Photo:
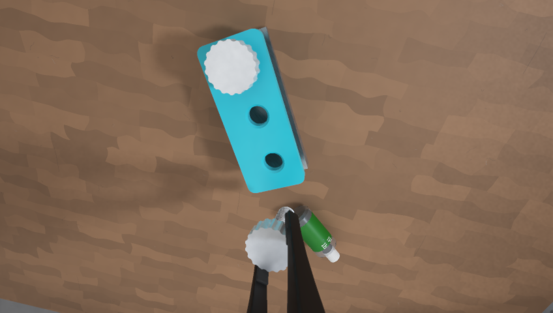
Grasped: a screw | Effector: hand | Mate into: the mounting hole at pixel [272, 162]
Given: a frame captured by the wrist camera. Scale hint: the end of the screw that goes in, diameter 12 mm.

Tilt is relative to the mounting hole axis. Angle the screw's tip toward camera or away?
toward
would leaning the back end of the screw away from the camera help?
yes
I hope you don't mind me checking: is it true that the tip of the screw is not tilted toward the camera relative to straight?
Yes
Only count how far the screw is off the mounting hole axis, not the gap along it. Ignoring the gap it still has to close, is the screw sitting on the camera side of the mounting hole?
No
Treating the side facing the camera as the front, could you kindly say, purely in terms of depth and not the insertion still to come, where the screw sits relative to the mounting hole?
Behind it
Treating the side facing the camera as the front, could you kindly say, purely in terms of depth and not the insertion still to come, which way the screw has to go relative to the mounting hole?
Toward the front
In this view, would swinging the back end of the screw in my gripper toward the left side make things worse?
Yes
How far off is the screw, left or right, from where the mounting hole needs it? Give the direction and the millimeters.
18.0 mm right
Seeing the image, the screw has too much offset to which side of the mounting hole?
The right
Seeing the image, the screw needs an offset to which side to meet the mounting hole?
The left
